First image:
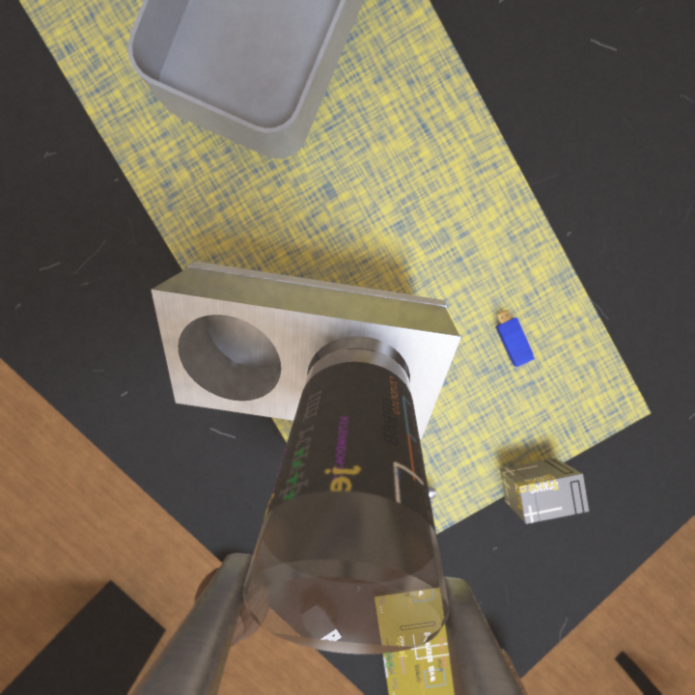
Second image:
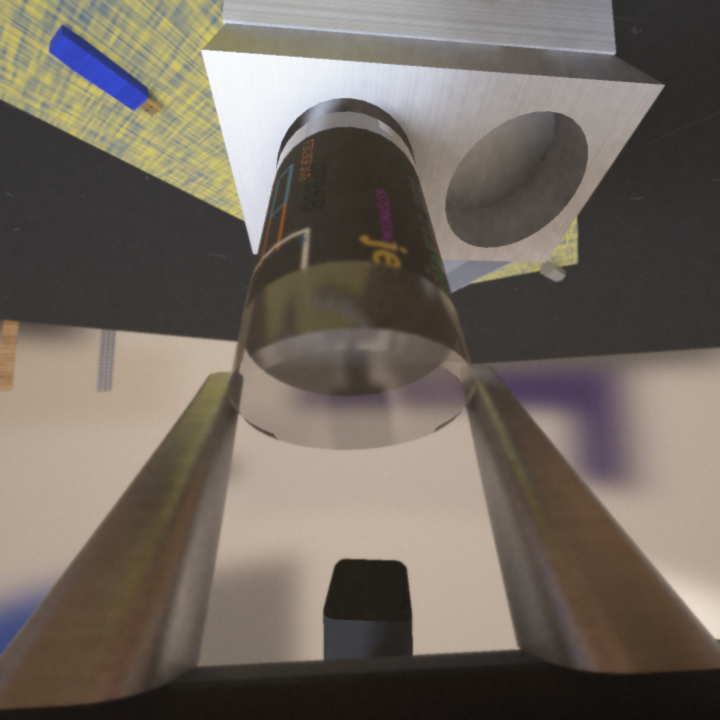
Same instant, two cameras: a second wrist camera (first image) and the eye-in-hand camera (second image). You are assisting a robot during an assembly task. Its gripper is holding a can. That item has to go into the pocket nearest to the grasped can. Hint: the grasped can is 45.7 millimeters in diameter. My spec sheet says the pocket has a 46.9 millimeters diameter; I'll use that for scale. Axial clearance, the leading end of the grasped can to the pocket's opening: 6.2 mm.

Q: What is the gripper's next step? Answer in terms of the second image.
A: It's lined up and straight, so slide it straight in.
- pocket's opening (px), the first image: (358, 380)
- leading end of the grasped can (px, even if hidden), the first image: (357, 389)
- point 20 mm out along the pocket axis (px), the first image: (356, 411)
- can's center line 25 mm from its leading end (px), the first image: (354, 433)
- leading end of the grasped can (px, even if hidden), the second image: (347, 193)
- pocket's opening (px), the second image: (346, 183)
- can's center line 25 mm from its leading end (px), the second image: (348, 239)
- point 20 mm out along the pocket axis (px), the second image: (347, 217)
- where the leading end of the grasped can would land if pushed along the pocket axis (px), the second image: (346, 183)
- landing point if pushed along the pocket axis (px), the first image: (358, 381)
